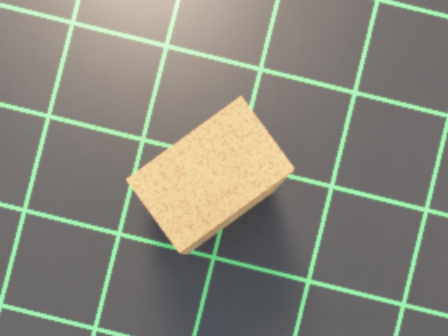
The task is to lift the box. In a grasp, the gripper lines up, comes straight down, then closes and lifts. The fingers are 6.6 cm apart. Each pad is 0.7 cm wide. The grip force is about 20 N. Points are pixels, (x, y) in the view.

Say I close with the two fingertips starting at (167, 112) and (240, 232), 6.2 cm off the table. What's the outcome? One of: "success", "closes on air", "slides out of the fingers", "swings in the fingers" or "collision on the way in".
success
